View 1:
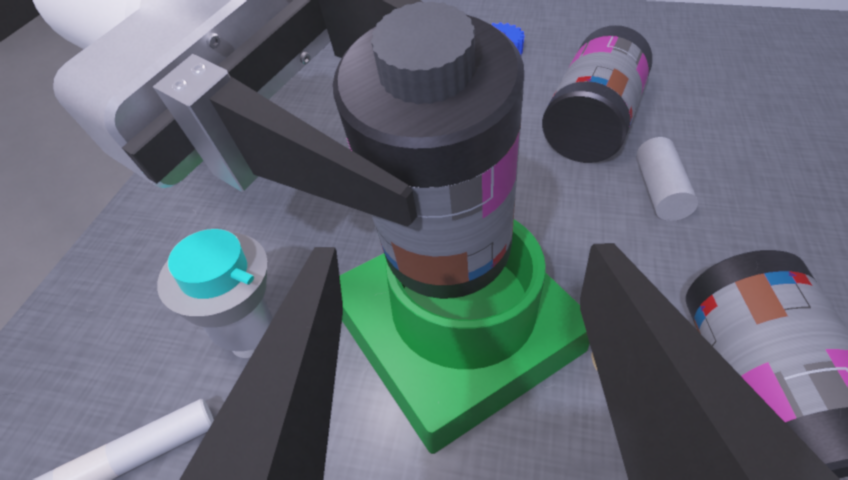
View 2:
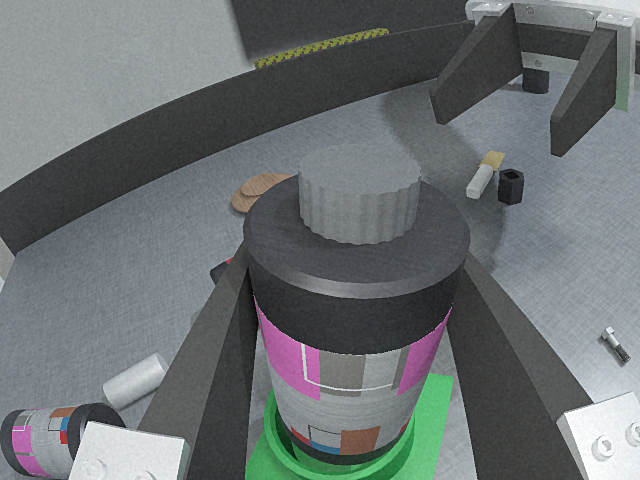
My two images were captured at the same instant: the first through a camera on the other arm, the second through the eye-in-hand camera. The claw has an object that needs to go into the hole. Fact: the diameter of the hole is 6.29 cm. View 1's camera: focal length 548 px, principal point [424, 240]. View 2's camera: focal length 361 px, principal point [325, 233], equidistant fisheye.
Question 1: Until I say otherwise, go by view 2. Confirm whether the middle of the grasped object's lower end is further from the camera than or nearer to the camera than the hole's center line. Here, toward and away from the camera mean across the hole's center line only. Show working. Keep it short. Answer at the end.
View 2: bottom at [345, 407], hole at [336, 409]
View 1: bottom at [447, 242], hole at [464, 260]
Let g be the gap along the axis, d the offset away from view 2's camera, and s the offset to the right in view 2
s ≈ 3.7 mm
In view 2 it looks -0.7 mm out along the axis: 0.42 g + 0.9 d - 0.02 s = -0.7
In view 1 it looks 7.6 mm out along the axis: 0.64 g - 0.18 d - 0.74 s = 7.6
Solving: g = 14.1 mm, d = -7.3 mm
=> Nearer
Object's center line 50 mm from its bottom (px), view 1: [438, 173]
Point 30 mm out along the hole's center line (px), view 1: [466, 214]
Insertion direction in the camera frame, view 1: [0.04, 0.67, 0.74]
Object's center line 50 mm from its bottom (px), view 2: [350, 337]
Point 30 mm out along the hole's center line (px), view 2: [324, 381]
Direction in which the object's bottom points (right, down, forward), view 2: [0.01, 0.82, 0.57]
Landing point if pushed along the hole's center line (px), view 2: [349, 418]
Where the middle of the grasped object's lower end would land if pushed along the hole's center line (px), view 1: [447, 263]

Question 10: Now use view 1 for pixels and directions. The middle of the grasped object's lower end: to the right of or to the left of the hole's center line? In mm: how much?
Left, 8.0 mm

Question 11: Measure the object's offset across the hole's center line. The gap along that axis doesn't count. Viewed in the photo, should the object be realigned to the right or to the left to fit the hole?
Right
